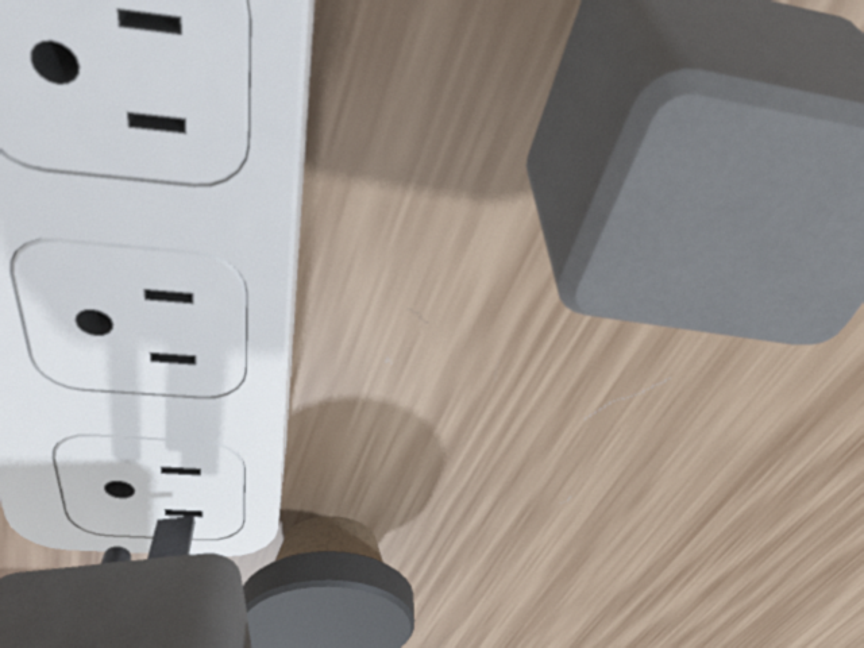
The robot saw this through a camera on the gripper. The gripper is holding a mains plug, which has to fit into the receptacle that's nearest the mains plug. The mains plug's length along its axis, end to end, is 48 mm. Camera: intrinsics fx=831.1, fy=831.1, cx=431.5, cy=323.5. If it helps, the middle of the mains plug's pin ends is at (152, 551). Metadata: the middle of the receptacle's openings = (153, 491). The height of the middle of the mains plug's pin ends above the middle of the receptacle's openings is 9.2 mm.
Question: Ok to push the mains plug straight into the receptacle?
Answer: No. Swing the mains plug's back end 18° further from the camera, pivoting on its leading end. Roll it 8° clockwise, as seen from its back end. Shift the mains plug 2.2 mm to the left and 4.7 mm nearer to the camera. Then guide it straight in.
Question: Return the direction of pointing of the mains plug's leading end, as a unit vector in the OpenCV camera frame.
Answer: [-0.13, -0.41, 0.90]
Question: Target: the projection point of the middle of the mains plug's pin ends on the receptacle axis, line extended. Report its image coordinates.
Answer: (143, 534)
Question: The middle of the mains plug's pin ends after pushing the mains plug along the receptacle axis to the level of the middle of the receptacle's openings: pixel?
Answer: (162, 508)
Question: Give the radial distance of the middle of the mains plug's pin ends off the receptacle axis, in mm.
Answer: 5.2 mm
